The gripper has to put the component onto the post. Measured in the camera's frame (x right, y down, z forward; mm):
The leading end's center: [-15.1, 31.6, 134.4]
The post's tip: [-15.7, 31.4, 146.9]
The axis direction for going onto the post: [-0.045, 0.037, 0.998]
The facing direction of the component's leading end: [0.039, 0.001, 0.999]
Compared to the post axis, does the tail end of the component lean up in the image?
no
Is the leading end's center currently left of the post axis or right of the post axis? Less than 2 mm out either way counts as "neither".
neither
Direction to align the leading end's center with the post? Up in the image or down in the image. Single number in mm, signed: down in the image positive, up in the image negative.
-0.7
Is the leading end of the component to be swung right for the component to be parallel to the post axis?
no
